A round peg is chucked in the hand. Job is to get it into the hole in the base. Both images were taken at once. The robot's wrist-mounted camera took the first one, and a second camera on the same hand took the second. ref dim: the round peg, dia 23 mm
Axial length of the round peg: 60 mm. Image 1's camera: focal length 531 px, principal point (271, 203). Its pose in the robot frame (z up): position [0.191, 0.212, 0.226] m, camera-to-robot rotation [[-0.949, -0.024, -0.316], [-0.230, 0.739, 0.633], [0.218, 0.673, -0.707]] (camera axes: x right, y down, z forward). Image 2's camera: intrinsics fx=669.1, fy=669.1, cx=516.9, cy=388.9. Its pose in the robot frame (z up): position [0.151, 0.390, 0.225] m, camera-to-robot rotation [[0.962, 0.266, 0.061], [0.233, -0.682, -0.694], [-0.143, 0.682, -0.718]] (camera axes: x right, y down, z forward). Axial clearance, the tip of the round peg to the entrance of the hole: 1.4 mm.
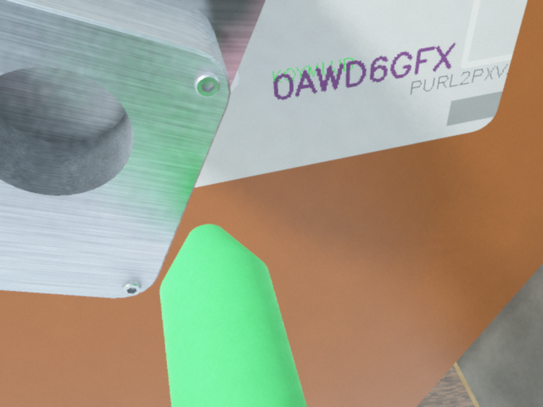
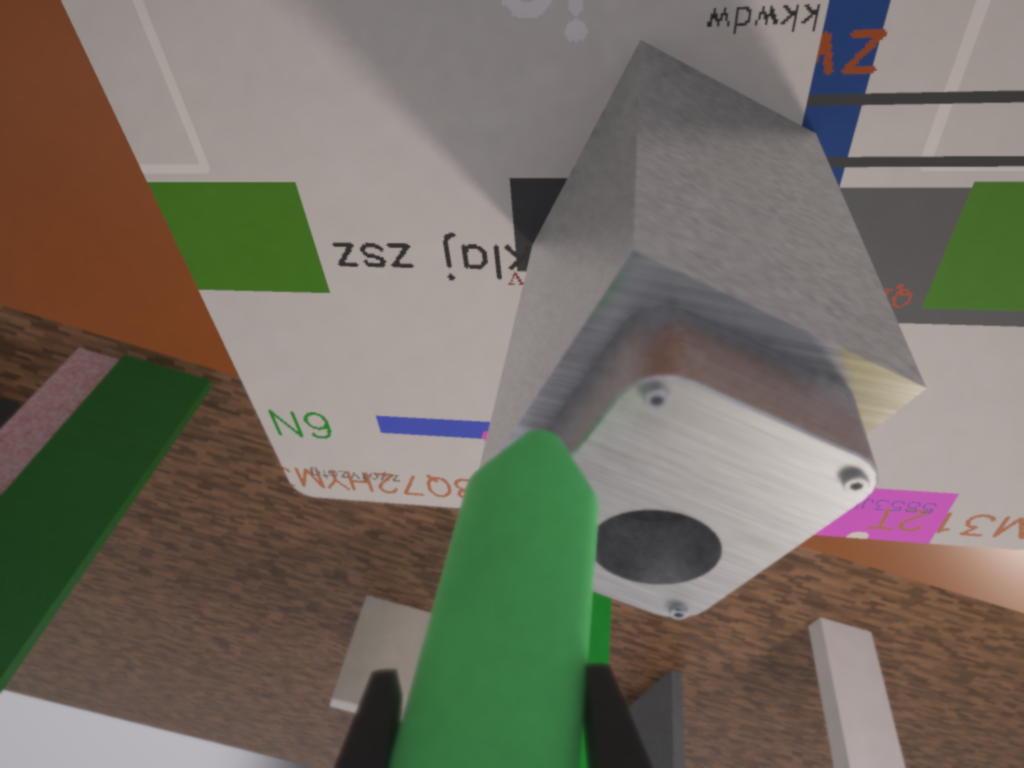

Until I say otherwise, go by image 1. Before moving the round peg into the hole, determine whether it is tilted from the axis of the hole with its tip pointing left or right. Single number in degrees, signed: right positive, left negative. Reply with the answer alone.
-1
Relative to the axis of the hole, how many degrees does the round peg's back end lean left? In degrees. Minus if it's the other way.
-1
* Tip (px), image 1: (206, 236)
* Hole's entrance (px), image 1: (53, 137)
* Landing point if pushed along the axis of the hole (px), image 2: (542, 440)
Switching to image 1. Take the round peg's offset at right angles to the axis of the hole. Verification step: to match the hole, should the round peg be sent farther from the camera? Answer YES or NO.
NO
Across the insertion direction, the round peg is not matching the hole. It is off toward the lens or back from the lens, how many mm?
Back from the lens, 28 mm.
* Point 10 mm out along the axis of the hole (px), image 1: (48, 172)
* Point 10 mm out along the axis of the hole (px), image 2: (654, 591)
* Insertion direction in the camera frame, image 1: [-0.22, -0.67, 0.71]
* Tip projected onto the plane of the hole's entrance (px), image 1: (205, 232)
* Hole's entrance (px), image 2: (654, 549)
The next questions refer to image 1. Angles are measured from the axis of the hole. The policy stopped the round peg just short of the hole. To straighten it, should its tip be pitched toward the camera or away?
Its tip should be pitched away from the camera.
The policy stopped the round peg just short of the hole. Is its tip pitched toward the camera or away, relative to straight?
Its tip is pitched toward the camera.
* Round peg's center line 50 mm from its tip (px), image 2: (493, 719)
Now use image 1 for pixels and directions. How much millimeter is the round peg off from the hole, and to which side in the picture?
29 mm to the right
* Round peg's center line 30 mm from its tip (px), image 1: (229, 355)
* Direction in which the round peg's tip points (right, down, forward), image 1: [-0.23, -0.70, 0.67]
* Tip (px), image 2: (541, 446)
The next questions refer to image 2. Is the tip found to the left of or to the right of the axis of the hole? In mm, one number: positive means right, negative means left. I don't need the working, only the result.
-24
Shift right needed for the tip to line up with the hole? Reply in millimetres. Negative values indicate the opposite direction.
24
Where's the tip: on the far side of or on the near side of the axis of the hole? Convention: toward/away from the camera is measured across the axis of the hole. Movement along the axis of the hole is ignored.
Near side
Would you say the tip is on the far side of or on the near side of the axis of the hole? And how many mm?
Near side, 32 mm
